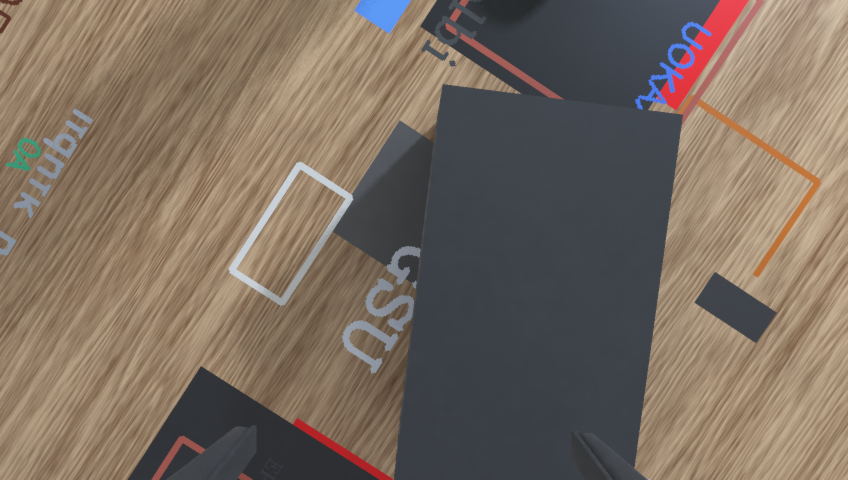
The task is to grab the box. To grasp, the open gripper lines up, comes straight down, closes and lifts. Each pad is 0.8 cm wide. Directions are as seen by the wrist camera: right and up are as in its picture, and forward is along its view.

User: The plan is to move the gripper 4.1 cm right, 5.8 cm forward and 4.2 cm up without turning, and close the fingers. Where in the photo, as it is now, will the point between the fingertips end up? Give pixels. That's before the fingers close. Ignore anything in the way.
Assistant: (516, 284)

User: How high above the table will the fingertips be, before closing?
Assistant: 4.1 cm

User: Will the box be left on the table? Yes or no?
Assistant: No
